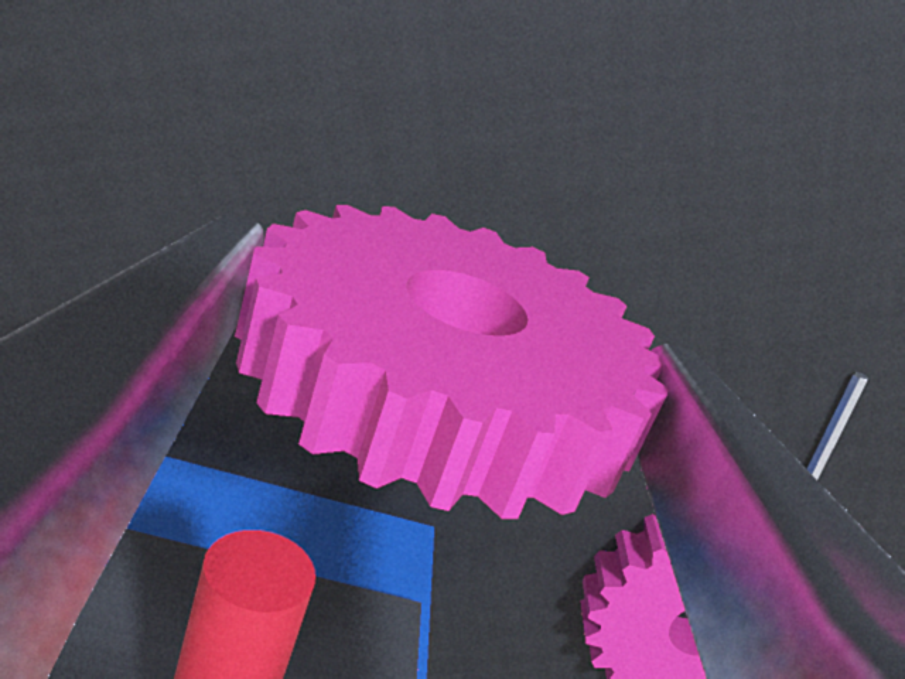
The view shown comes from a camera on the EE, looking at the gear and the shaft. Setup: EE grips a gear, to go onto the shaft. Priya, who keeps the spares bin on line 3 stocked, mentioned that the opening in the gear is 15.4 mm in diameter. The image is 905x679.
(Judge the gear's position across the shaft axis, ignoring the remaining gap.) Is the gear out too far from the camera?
Yes
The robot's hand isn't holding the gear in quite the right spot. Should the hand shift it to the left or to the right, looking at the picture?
It should shift it to the left.
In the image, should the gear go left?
Yes
